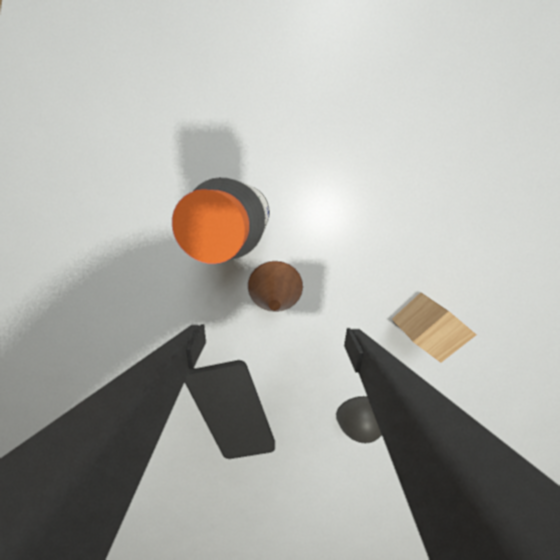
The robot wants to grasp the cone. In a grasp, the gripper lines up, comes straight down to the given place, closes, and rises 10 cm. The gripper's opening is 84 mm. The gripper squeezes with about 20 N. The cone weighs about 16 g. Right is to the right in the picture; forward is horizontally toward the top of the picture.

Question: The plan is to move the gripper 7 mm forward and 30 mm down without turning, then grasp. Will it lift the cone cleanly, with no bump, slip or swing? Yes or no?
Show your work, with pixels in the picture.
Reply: Open fingertips: [218, 300] and [334, 303]
Their height above the table: 37 mm
Way in: clear.
Between the pads: nothing. They close 3 mm short of it.
Answer: No

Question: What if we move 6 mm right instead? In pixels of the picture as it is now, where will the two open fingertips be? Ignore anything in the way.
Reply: [215, 333] and [354, 336]

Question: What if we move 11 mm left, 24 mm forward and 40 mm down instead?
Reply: [204, 274] and [318, 277]
